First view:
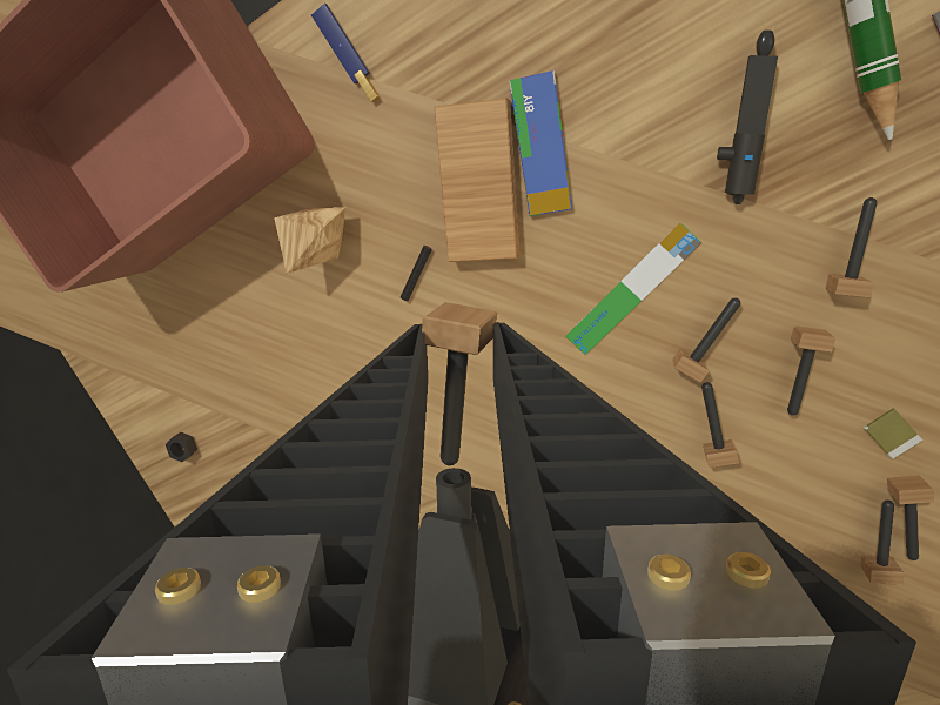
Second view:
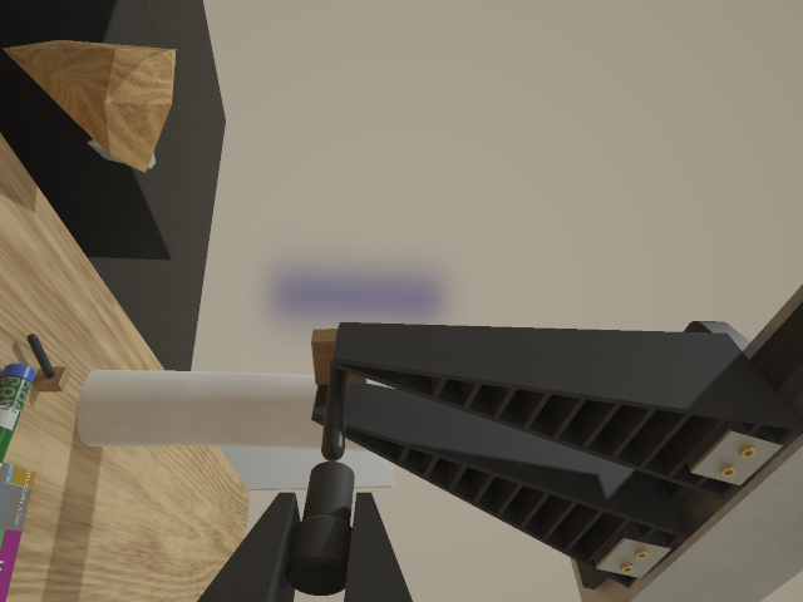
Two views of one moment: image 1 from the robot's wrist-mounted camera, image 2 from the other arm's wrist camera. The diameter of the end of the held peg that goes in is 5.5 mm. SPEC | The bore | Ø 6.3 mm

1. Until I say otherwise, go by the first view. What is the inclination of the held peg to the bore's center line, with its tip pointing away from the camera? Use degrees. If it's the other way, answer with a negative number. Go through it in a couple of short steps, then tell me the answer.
If it were straight, the held peg would be seen about 57° from end-on
It's seen about 59° from end-on
Its rear end leans 59 - 57 = 2° away from the camera, so its tip points towards the camera
Answer: -2
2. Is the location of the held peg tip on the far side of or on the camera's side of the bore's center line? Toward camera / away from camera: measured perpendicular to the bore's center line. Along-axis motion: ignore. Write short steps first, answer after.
The first view: tip at [449, 464], bore at [453, 477]
The second view: tip at [332, 458], bore at [332, 476]
Let g be the gap along the axis, d the offset away from the first view's camera, and s the offset to the right in the first view
s ≈ -1.1 mm
In the first view it looks 3.8 mm out along the axis: 0.83 g + 0.56 d = 3.8
In the second view it looks -0.6 mm across the axis (right is positive): -0.98 d - 0.2 s = -0.6
Solving: g = 4.0 mm, d = 0.8 mm
Answer: far side
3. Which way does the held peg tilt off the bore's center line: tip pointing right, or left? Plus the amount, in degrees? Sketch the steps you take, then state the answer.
Tip at [449, 464]
30 mm back along its center line: [457, 366]
If it were straight, that would be at [446, 367]
The difference has a component of 11.0 px right
At about 3.77 px/mm, that's 11.0 / 3.77 = 2.9 mm
Its rear end leans asin(2.9 / 30) = 6° that way, so its tip points left
Answer: 6 degrees left
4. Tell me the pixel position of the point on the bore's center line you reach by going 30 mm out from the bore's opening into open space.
[450, 382]
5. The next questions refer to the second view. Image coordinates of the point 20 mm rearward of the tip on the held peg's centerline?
[336, 402]
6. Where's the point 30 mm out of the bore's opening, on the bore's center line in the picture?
[345, 385]
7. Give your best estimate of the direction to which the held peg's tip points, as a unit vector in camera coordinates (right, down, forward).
[0.06, 0.49, -0.87]
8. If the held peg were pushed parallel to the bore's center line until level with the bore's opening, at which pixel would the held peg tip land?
[330, 472]
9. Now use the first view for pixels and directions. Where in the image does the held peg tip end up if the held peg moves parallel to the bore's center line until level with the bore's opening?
[449, 476]
